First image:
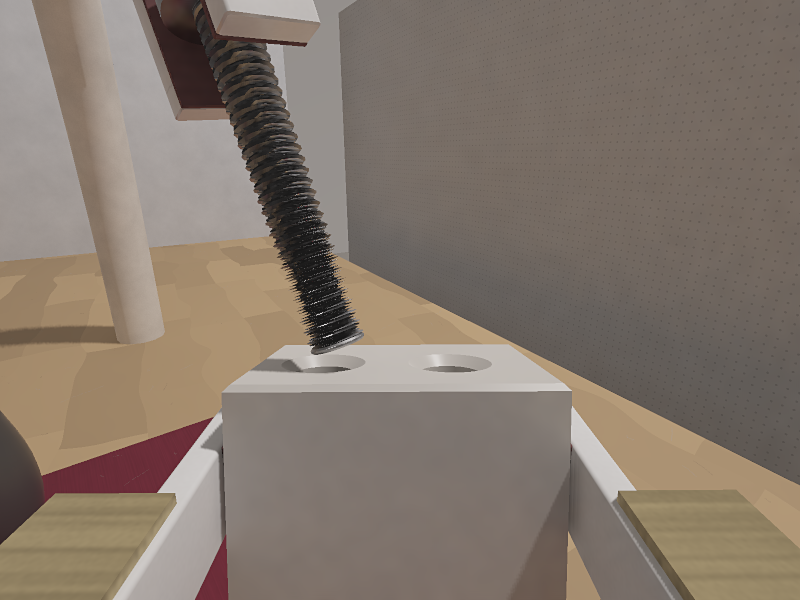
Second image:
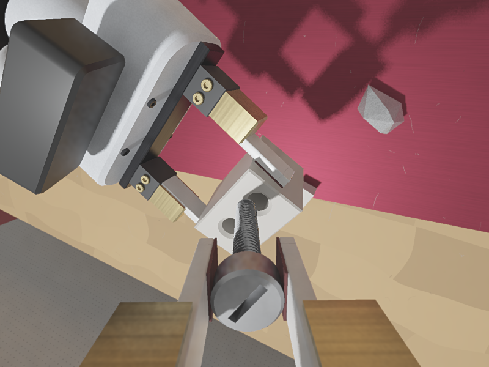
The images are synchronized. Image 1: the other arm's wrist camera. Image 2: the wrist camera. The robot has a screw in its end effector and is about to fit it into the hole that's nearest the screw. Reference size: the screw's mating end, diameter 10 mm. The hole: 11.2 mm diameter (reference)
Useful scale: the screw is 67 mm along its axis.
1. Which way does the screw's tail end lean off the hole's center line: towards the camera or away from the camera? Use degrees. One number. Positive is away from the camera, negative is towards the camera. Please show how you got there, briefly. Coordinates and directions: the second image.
If it were straight, the screw would be seen about 37° from end-on
It's seen about 21° from end-on
Its tail end leans 37 - 21 = 16° towards the camera, so its tip points away from the camera
Final answer: -16

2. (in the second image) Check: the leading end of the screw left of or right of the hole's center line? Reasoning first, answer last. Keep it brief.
Tip at [246, 207], hole at [257, 204]
Gap along the axis ≈ 3.9 mm
Pushed straight in, it lands at [247, 203]
Its miss has a component of 9.3 px left
Scale that way ≈ 1.98 px/mm
Offset = 9.3 / 1.98 = 4.7 mm
Final answer: left

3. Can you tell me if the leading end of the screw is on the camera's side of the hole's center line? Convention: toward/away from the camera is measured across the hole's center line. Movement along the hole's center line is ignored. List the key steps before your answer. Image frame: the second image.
The second image: tip at [246, 207], hole at [257, 204]
The first image: tip at [338, 345], hole at [324, 362]
Let g be the gap along the axis, d the offset away from the second image's camera, and s the offset to the right in the second image
s ≈ -4.7 mm
In the second image it looks 3.2 mm out along the axis: 0.58 g + 0.82 d + 0.02 s = 3.2
In the first image it looks 2.9 mm out along the axis: 0.98 g + 0.05 d + 0.21 s = 2.9
Solving: g = 3.9 mm, d = 1.3 mm
Final answer: no

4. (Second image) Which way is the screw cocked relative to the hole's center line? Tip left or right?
left
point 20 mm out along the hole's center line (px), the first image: [322, 252]
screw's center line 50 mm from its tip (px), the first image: [240, 59]
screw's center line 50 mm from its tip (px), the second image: [246, 265]
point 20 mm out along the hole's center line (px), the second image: [250, 229]
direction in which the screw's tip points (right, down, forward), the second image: [0.00, -0.27, 0.96]
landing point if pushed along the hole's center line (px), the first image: [338, 367]

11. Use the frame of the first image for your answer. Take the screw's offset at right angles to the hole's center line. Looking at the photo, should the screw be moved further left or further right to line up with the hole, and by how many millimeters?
Further left, 2.6 mm

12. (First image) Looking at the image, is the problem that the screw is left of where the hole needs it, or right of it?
It's right of it.
